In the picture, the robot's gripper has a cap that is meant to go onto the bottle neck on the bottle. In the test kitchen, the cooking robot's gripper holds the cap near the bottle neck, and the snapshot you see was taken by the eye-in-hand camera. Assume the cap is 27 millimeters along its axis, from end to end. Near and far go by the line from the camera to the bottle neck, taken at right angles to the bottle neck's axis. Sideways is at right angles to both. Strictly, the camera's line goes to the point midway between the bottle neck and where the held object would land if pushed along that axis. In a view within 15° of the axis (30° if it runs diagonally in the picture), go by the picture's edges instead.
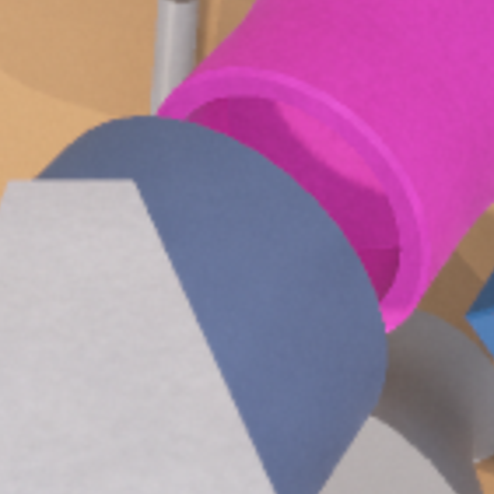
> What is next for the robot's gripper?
It's lined up and straight, so slide it straight on.
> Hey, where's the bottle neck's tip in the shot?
[278, 210]
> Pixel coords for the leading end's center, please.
[206, 284]
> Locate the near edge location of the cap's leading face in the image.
[296, 177]
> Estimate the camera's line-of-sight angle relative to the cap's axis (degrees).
48.0 degrees
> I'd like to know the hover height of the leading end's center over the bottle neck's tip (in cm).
1.02 cm
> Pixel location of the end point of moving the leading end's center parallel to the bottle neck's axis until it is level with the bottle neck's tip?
[272, 207]
